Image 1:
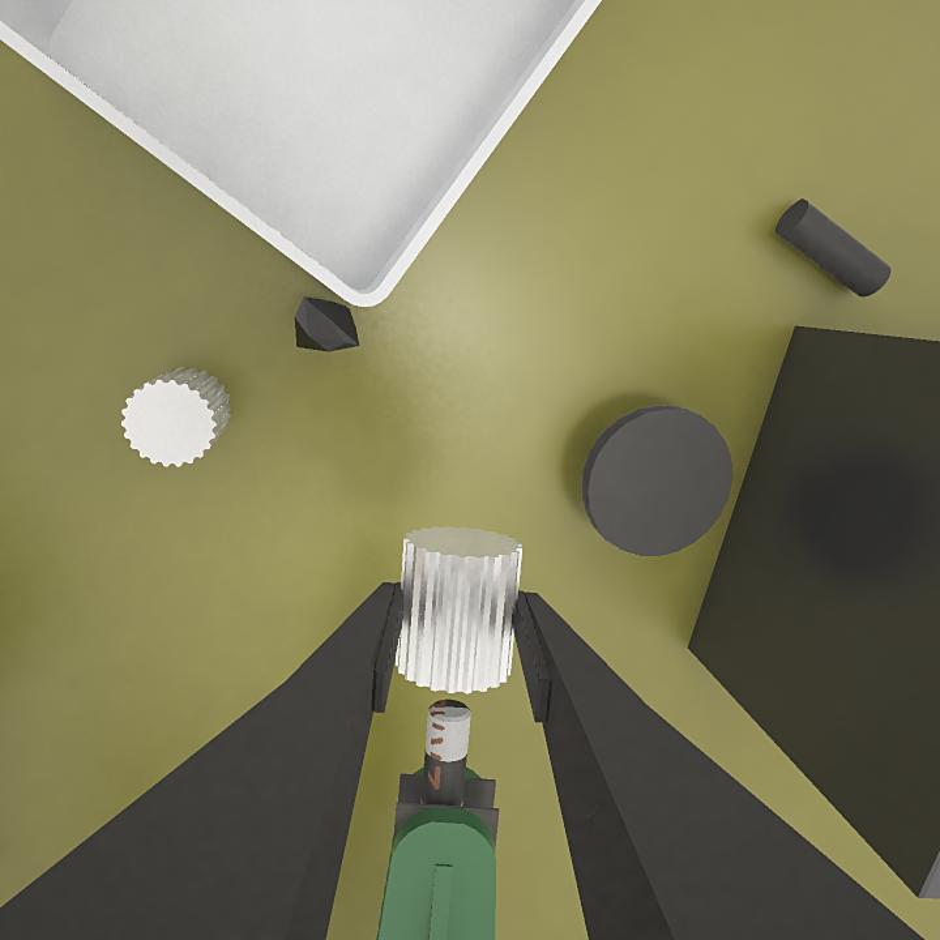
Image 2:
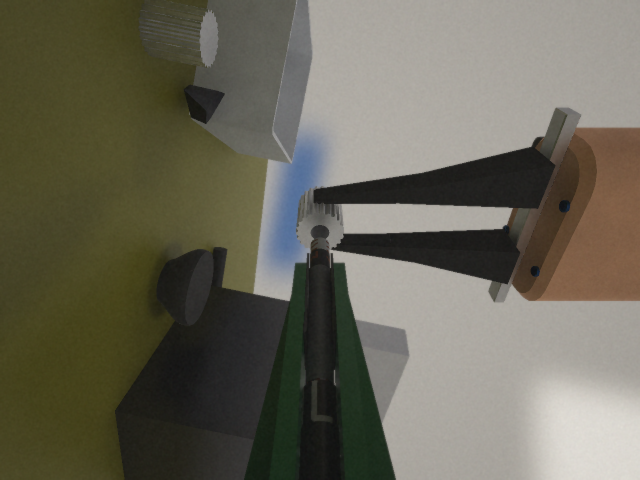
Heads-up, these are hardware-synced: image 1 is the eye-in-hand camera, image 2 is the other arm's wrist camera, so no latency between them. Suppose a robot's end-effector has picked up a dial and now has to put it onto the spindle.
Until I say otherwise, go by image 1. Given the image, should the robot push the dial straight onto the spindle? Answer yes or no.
Yes. It's lined up and straight, so slide it straight on.
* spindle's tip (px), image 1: [450, 708]
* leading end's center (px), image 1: [453, 665]
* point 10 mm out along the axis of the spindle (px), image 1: [454, 656]
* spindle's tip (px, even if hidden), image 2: [320, 244]
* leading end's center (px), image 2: [319, 232]
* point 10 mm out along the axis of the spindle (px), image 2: [320, 230]
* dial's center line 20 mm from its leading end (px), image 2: [320, 208]
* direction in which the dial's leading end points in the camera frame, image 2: [0.00, 0.59, -0.81]
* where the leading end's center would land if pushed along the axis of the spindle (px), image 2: [319, 244]
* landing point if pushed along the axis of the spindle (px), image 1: [449, 708]

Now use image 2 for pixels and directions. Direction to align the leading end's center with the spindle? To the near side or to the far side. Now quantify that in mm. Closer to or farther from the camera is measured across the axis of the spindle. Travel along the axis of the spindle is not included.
far side, 0.1 mm
